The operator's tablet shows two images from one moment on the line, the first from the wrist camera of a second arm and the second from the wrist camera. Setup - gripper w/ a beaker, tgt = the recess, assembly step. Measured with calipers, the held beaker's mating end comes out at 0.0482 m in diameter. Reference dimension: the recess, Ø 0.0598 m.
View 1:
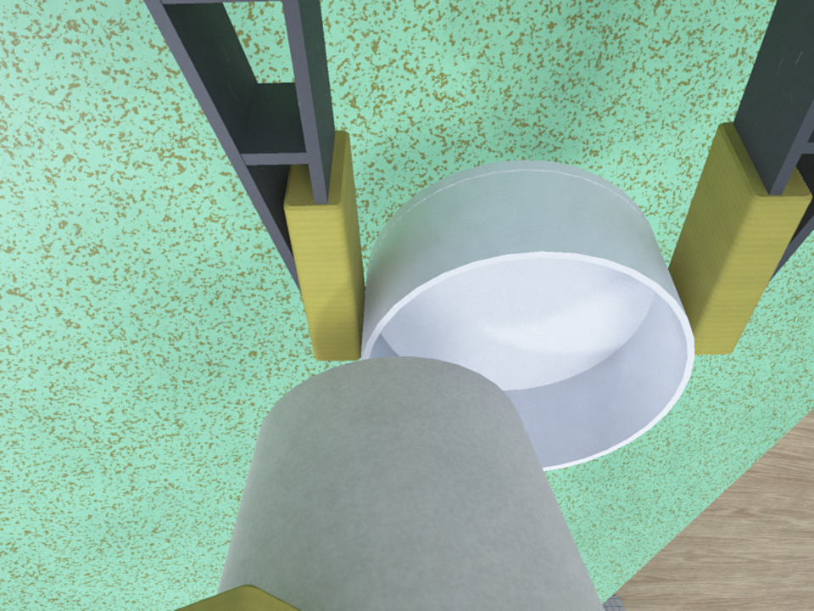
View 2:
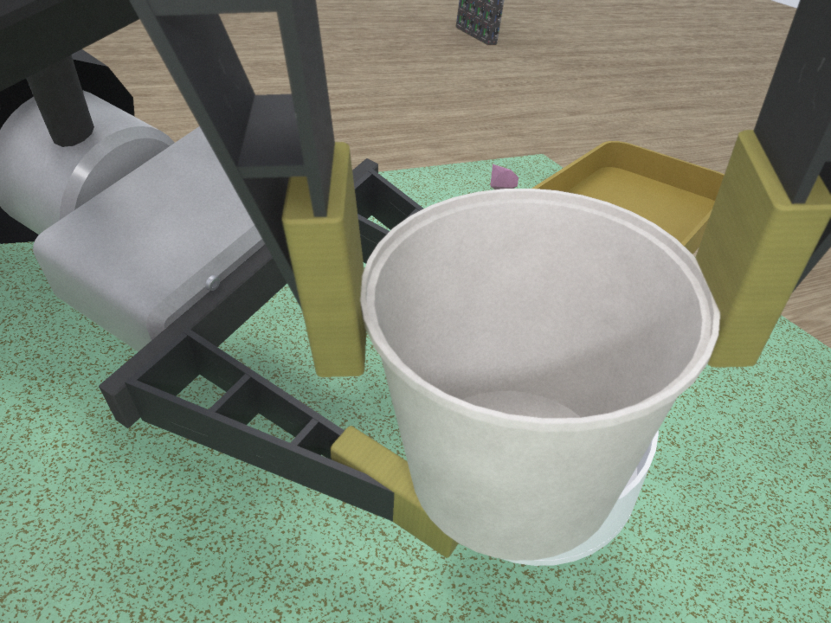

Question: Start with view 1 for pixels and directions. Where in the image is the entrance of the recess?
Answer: (524, 380)
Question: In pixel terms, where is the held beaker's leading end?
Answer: (391, 449)
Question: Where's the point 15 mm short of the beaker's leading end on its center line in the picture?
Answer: (397, 521)
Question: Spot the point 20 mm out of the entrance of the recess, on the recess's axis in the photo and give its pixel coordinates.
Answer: (538, 469)
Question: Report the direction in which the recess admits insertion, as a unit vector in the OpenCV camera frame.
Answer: [0.00, -0.69, 0.72]
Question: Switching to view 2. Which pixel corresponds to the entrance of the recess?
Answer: (539, 412)
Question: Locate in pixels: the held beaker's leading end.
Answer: (512, 466)
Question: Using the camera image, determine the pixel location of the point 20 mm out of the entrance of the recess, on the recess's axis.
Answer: (547, 366)
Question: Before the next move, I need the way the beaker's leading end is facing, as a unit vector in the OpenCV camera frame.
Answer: [0.01, 0.73, 0.68]
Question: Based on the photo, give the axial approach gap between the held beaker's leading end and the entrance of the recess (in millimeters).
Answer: 11.9 mm
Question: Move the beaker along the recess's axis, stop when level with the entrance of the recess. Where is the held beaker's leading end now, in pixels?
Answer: (509, 491)
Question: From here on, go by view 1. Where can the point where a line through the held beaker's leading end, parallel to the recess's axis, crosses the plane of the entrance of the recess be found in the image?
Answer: (392, 399)
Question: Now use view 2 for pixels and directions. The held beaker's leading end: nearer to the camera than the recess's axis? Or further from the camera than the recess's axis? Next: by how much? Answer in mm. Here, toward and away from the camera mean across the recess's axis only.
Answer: Nearer, 25.3 mm
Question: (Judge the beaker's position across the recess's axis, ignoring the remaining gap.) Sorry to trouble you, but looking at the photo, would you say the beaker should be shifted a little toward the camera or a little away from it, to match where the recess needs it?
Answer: away
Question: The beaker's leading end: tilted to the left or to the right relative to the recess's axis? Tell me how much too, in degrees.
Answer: 0 deg
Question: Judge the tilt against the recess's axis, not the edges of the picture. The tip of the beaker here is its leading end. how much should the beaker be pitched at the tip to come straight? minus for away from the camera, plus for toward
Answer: -5°
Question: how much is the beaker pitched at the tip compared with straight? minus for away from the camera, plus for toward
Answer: +5°
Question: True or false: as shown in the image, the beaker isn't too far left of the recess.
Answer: False
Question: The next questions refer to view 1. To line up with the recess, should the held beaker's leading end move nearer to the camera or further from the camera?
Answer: Nearer
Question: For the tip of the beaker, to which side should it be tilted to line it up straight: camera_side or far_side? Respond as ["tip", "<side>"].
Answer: ["tip", "camera_side"]
